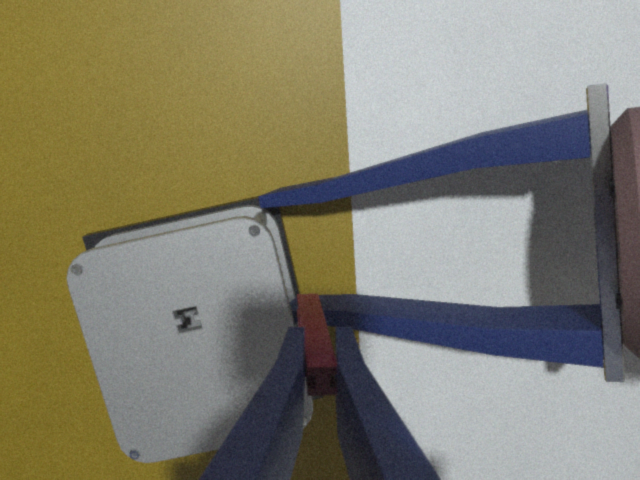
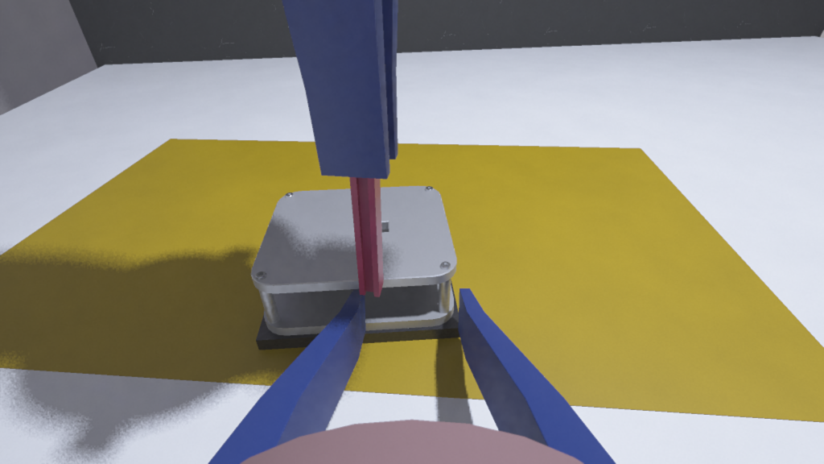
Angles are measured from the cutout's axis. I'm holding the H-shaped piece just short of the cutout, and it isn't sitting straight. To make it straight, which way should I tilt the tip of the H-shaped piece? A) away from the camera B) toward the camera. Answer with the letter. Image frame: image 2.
B

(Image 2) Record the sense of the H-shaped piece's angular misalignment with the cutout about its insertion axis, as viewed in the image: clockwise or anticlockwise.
clockwise

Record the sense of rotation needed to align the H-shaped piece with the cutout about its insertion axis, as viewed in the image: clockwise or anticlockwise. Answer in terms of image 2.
anticlockwise

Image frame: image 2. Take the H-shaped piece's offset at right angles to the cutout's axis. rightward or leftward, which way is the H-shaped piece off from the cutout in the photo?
leftward

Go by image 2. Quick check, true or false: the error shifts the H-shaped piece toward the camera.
True

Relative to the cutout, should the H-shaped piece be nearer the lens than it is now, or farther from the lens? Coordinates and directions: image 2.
Farther
